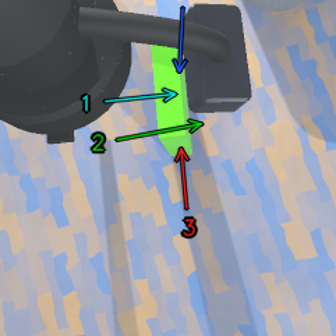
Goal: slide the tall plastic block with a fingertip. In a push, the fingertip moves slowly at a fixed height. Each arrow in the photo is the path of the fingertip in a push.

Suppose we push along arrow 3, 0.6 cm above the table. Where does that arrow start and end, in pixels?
From (186, 208) to (181, 148)

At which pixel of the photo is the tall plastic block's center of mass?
(173, 97)

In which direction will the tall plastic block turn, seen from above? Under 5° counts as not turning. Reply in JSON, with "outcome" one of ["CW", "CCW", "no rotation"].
{"outcome": "no rotation"}
